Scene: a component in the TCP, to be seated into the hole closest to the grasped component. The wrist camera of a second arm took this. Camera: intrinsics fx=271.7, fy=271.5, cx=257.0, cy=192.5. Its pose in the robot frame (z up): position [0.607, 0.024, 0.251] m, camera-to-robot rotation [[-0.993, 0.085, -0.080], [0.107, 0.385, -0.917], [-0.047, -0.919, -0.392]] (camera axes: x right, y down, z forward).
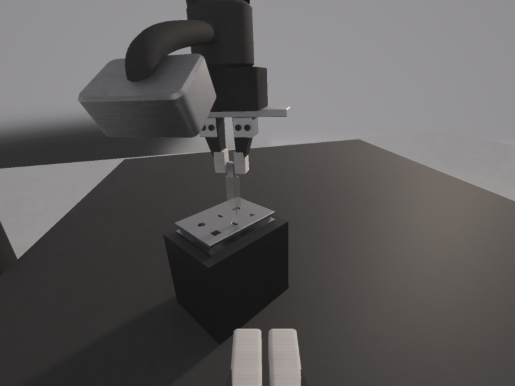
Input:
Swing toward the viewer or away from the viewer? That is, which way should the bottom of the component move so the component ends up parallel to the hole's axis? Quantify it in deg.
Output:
Toward, 2 deg
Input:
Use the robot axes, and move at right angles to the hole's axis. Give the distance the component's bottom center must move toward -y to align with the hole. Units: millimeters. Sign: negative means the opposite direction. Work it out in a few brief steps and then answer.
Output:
Move to the right ≈ -0.8 mm, along [-1.00, -0.01, 0.00]
Move away from the viewer ≈ 1.5 mm, along [0.01, -1.00, 0.00]
y: -0.8 × -0.01 + 1.5 × -1.0 = -1.5 mm
Answer: 1.5
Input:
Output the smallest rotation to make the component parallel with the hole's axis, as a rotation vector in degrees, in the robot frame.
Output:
[1, 1, 0]
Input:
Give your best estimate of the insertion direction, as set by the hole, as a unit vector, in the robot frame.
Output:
[0.00, 0.00, -1.00]
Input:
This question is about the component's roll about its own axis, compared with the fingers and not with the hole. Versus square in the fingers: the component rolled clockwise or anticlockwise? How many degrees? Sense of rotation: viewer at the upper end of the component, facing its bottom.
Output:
Unclear from this view: somewhere between 61 deg clockwise and 17 deg anticlockwise. A closer look or another angle would help.
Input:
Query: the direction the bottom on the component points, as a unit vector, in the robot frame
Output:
[0.02, -0.03, -1.00]
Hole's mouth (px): [234, 223]
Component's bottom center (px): [235, 223]
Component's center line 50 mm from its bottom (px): [232, 178]
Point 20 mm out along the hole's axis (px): [233, 206]
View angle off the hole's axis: 61 deg
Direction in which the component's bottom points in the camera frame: [0.02, 0.91, 0.41]
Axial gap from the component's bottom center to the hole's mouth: 1.0 mm
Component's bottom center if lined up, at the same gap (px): [234, 222]
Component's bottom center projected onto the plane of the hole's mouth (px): [235, 224]
